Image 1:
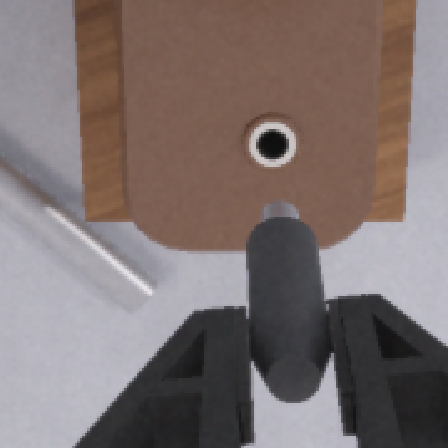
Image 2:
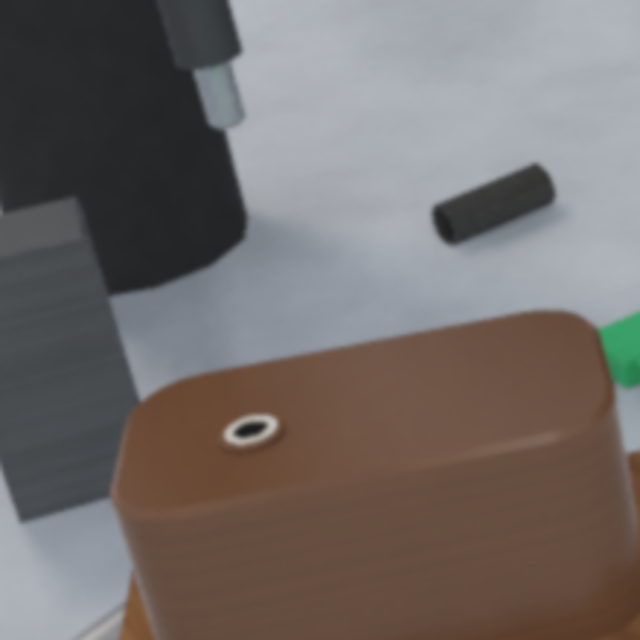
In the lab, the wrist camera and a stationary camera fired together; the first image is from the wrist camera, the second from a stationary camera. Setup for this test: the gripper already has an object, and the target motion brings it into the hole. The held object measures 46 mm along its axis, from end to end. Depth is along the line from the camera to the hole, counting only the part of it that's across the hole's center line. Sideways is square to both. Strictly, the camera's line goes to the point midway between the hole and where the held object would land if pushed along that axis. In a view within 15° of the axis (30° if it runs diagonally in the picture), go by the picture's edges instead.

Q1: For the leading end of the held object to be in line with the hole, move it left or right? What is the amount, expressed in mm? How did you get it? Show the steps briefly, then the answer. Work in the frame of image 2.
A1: Tip at (228, 124), hole at (250, 429)
Gap along the axis ≈ 52.8 mm
Pushed straight in, it lands at (304, 416)
Its miss has a component of 55.8 px right
Scale that way ≈ 6.35 px/mm
Offset = 55.8 / 6.35 = 8.8 mm
=> 8.8 mm left
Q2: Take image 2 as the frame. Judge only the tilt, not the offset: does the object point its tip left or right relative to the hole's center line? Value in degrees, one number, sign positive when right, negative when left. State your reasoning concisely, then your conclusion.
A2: Tip at (228, 124)
10 mm back along its center line: (211, 63)
If it were straight, that would be at (213, 63)
The difference has a component of 1.5 px left
At about 6.95 px/mm, that's 1.5 / 6.95 = 0.2 mm
Its tail end leans asin(0.2 / 10) = 1° that way, so its tip points right
=> 1
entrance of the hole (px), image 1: (272, 144)
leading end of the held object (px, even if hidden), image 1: (279, 215)
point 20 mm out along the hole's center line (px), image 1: (276, 186)
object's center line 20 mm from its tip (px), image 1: (284, 278)
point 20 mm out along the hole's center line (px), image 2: (221, 323)
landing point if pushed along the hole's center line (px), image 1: (268, 97)
